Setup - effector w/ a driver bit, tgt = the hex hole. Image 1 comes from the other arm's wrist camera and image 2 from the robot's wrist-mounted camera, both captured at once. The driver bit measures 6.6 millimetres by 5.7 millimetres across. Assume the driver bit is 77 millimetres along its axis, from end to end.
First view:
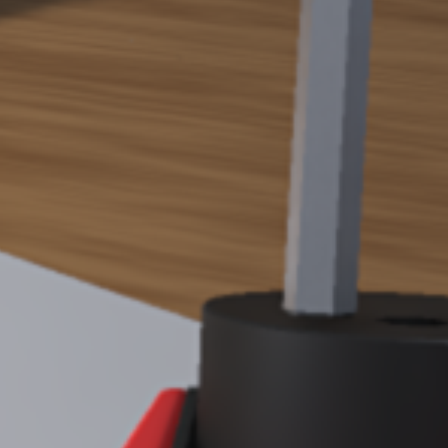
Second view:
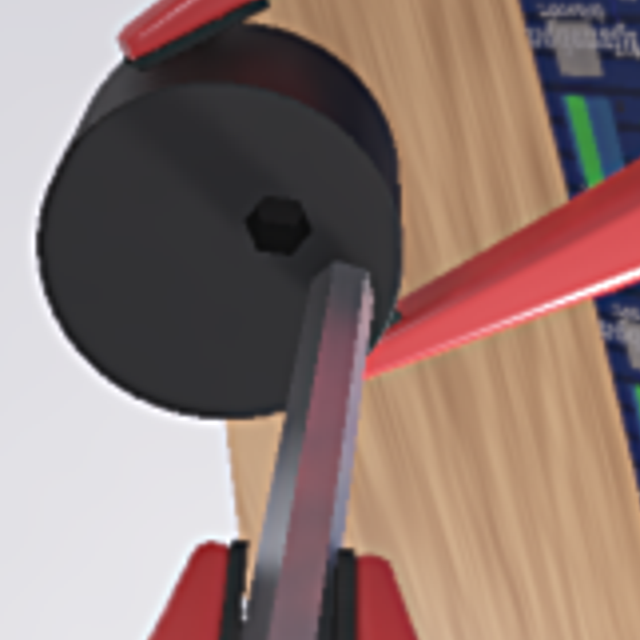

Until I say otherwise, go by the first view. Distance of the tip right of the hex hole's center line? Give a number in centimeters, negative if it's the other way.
-0.85
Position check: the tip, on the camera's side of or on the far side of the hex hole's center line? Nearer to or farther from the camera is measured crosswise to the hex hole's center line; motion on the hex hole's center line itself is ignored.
camera's side
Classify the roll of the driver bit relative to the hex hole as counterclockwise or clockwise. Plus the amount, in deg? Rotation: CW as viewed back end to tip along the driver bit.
clockwise, 8°
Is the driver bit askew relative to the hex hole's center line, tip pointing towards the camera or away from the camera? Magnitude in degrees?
towards, 3°
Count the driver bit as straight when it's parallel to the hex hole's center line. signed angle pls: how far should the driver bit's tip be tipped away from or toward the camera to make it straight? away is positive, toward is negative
+3°
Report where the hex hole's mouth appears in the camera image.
(413, 321)
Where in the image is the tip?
(319, 315)
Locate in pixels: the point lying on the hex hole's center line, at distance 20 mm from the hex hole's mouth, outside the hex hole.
(424, 107)
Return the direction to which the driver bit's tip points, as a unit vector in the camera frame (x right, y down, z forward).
[-0.05, 0.99, -0.14]
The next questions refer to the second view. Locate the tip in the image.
(342, 287)
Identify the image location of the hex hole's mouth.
(278, 225)
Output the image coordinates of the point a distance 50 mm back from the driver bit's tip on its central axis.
(296, 578)
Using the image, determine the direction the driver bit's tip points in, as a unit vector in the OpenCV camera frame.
[0.08, -0.34, 0.94]
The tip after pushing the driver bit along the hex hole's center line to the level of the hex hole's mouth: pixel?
(342, 284)
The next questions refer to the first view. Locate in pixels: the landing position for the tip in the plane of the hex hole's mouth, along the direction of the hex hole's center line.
(319, 321)
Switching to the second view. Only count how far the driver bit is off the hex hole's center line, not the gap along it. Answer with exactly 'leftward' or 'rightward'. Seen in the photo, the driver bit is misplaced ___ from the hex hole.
rightward
